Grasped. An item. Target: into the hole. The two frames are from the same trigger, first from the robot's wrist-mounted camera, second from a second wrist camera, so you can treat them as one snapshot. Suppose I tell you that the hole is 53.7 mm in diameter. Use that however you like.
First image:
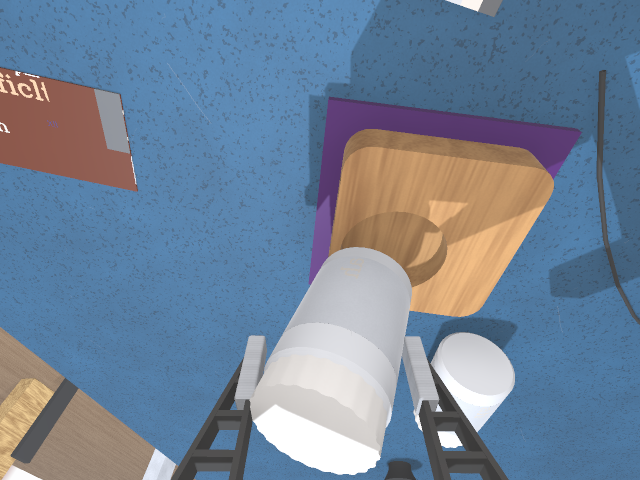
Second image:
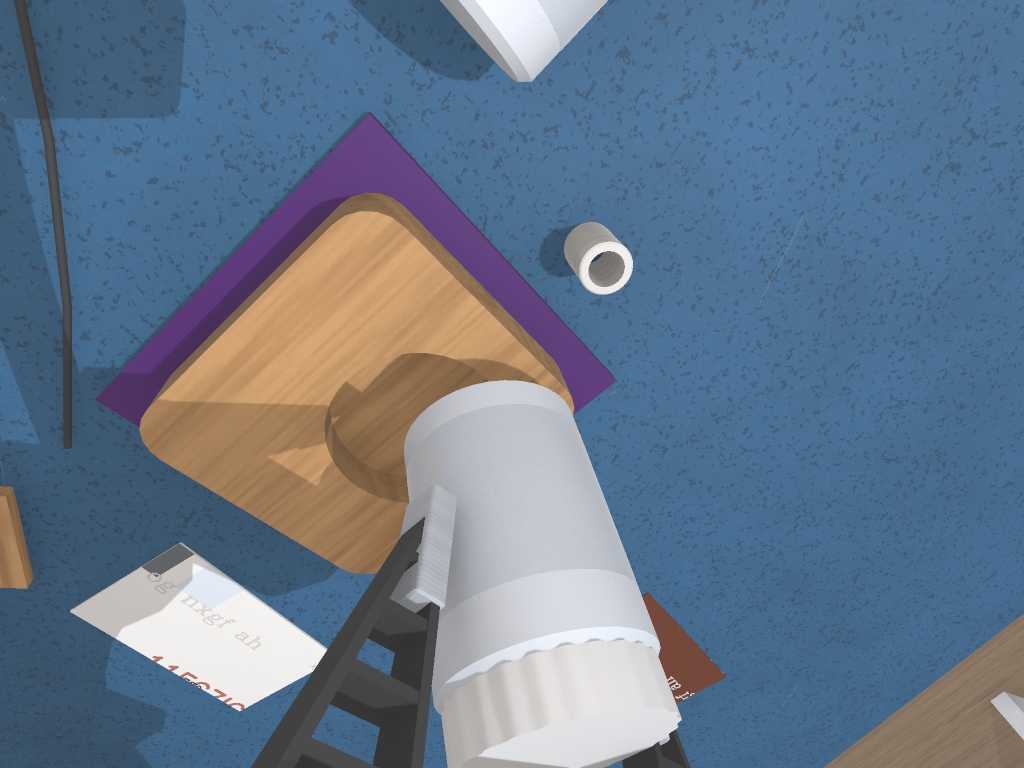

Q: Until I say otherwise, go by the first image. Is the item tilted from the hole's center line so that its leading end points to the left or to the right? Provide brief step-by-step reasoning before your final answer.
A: Leading end at (364, 285)
50 mm back along its center line: (338, 358)
If it were straight, that would be at (365, 373)
The difference has a component of 25.7 px to the left
At about 2.42 px/mm, that's 25.7 / 2.42 = 10.6 mm
Its tail end leans asin(10.6 / 50) = 12° that way, so its leading end points to the right
=> right

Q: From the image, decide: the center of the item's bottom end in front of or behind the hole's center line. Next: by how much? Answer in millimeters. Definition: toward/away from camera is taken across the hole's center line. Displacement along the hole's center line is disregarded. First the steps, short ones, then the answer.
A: The first image: leading end at (364, 285), hole at (392, 254)
The second image: leading end at (489, 436), hole at (418, 433)
Let g be the gap along the axis, d the offset away from the first image's camera, and s the offset to the right in the first image
s ≈ -15.2 mm
In the first image it looks 14.6 mm out along the axis: 0.67 g + 0.74 d + 0.05 s = 14.6
In the second image it looks 1.5 mm out along the axis: 0.57 g - 0.7 d - 0.44 s = 1.5
Solving: g = 7.8 mm, d = 13.7 mm
=> behind, 13.7 mm

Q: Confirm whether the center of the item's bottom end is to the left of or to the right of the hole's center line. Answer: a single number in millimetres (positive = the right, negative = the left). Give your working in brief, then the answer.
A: Leading end at (364, 285), hole at (392, 254)
Gap along the axis ≈ 7.7 mm
Pushed straight in, it lands at (364, 274)
Its miss has a component of 29.0 px to the left
Scale that way ≈ 1.92 px/mm
Offset = 29.0 / 1.92 = 15.1 mm
=> -15.1

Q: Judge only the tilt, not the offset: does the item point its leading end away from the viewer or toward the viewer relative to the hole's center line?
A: away
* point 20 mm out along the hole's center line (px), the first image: (395, 283)
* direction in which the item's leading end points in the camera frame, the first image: [0.32, -0.49, 0.81]
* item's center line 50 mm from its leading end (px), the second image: (529, 600)
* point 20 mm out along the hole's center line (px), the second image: (419, 476)
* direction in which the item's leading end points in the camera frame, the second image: [-0.21, -0.70, 0.68]
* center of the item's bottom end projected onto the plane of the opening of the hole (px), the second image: (486, 421)

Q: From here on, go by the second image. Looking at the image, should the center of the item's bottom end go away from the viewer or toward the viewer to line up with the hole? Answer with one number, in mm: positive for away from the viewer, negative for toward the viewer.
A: +1.5

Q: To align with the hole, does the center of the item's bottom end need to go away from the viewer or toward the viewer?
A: away

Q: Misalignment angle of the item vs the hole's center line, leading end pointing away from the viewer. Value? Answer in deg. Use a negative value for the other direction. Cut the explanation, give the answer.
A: -15

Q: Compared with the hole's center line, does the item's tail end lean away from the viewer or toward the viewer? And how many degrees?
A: away, 15 deg
